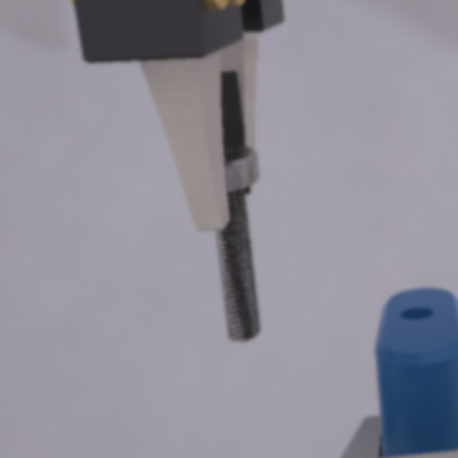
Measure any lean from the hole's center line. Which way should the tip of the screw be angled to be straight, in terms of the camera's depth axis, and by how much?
Toward the camera, 14.7°

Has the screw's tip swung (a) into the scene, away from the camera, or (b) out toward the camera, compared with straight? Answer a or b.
a

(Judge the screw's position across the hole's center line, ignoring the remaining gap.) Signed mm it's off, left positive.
32.6 mm

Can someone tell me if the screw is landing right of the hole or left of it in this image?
It's landing left of it.

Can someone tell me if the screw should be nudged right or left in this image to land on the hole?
It should be nudged right.
